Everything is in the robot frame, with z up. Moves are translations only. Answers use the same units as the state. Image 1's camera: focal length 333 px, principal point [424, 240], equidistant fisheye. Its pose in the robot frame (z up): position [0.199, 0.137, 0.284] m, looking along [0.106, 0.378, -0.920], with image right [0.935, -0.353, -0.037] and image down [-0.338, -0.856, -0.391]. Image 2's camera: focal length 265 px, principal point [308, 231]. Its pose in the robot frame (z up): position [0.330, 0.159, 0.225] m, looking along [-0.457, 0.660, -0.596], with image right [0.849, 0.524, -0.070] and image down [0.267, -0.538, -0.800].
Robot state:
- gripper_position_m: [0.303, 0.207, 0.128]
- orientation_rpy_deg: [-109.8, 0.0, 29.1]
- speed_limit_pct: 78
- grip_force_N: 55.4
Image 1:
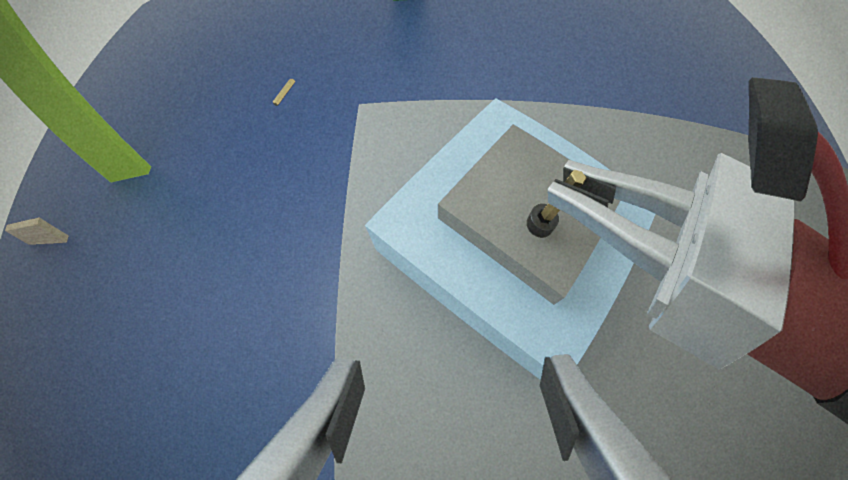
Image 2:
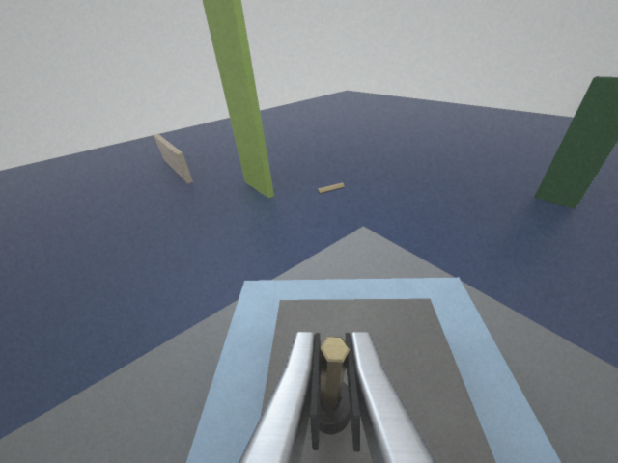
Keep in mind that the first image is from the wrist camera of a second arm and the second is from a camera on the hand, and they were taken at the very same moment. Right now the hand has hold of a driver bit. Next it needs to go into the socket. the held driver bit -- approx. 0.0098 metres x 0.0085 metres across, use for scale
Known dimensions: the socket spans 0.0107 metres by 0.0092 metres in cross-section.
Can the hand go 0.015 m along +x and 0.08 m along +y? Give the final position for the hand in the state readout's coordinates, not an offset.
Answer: [0.318, 0.287, 0.128]
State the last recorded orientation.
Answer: [-109.8, 0.0, 29.1]
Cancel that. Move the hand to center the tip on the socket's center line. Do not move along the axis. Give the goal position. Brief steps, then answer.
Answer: Now at [0.303, 0.207, 0.128]
Move by [0.000, 0.001, 0.000]
x: 0.303 + 0.000 = 0.303
y: 0.207 + 0.001 = 0.208
z: 0.128 + 0.000 = 0.128
Answer: [0.303, 0.208, 0.128]
